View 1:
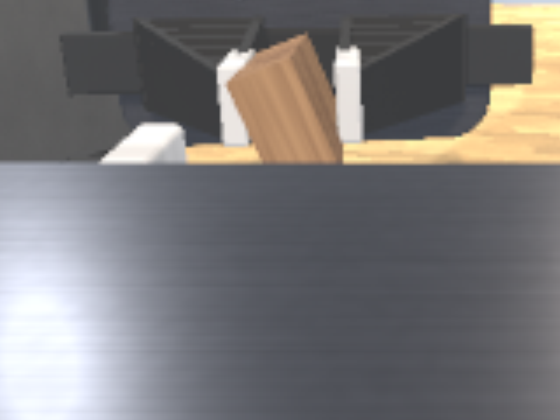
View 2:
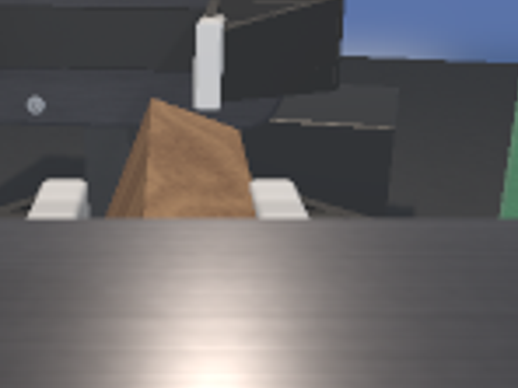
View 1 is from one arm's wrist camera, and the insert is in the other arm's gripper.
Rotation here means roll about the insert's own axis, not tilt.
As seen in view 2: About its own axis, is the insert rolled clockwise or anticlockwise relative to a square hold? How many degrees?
Clockwise, 20.9 degrees

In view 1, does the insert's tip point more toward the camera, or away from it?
Toward

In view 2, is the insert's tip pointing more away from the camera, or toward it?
Away

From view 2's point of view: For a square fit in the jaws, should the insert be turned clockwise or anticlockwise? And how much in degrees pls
Anticlockwise, 20.9 degrees
